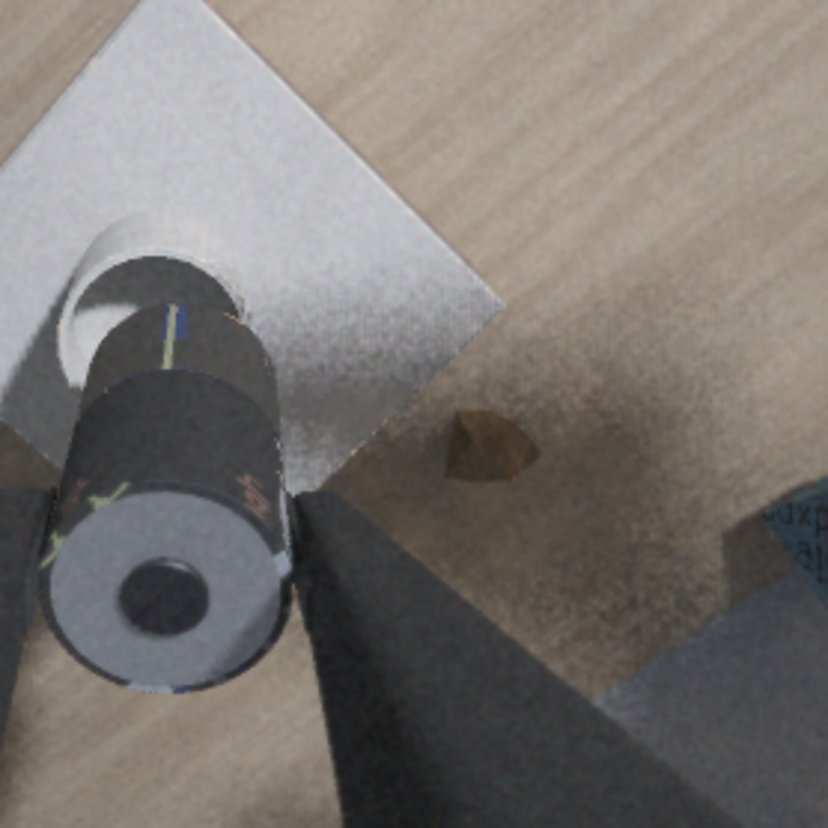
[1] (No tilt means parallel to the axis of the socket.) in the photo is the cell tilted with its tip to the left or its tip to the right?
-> right
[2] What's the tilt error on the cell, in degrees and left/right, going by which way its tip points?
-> 1.8° right
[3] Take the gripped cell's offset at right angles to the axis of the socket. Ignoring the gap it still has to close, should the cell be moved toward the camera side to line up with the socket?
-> Yes
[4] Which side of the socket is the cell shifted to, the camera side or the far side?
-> The far side, 1 mm.
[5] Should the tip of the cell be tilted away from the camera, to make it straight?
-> Yes
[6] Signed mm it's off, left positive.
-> -4 mm
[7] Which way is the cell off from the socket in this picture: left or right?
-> right
